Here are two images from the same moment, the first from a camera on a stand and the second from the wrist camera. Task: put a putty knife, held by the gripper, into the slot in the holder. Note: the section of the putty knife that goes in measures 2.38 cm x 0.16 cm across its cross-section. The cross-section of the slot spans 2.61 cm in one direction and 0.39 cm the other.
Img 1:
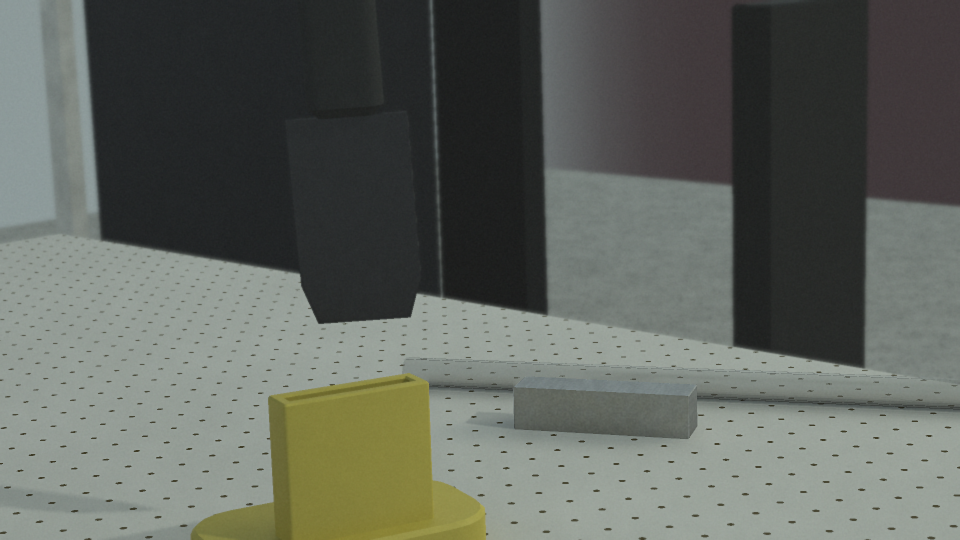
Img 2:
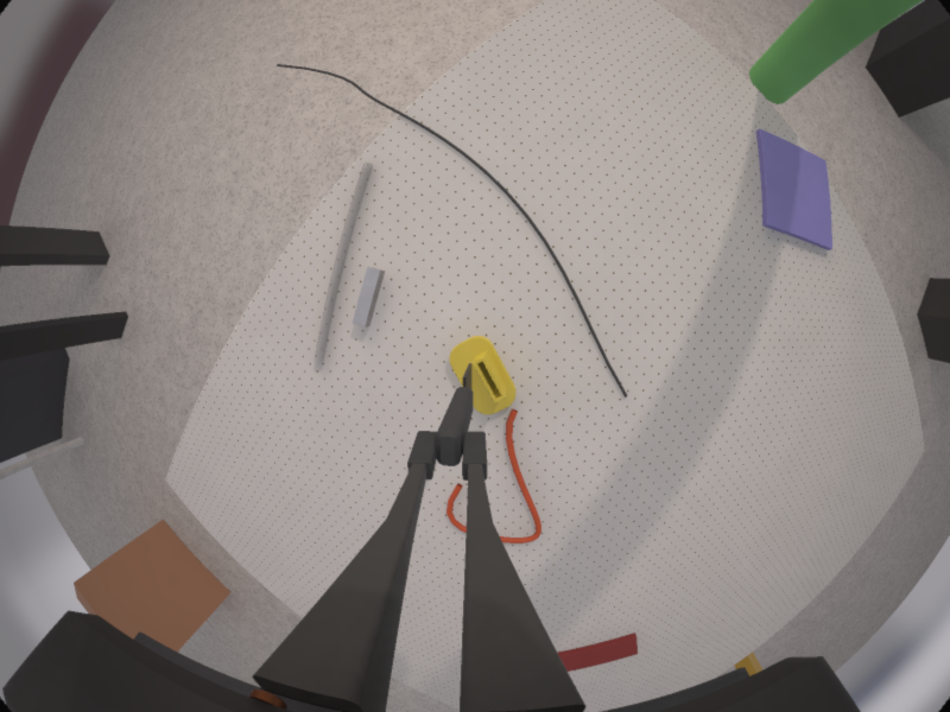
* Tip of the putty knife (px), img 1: (364, 320)
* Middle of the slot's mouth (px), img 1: (349, 388)
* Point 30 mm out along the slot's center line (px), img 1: (342, 236)
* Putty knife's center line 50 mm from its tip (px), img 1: (342, 69)
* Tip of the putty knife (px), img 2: (471, 379)
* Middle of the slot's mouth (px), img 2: (489, 380)
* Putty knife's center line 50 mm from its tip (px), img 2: (462, 405)
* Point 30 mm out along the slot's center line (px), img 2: (486, 391)
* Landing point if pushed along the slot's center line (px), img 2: (473, 375)
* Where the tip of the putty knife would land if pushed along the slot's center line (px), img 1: (367, 374)
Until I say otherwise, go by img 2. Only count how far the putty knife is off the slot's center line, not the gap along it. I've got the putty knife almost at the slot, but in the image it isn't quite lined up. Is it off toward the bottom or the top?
top
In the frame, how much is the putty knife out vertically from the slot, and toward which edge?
3 mm, toward the top edge
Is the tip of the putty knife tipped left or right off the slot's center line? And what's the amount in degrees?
Left, 1 degree
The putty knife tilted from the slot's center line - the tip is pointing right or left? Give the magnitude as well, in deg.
Left, 1 degree
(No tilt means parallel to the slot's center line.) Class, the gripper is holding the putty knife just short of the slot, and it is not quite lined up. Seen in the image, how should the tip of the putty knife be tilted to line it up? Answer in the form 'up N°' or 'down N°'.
down 2°
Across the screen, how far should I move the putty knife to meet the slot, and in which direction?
11 mm to the right
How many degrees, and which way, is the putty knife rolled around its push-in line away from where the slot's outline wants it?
29° clockwise.
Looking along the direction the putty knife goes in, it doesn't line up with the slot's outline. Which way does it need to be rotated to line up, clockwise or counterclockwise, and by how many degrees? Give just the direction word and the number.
counterclockwise 29
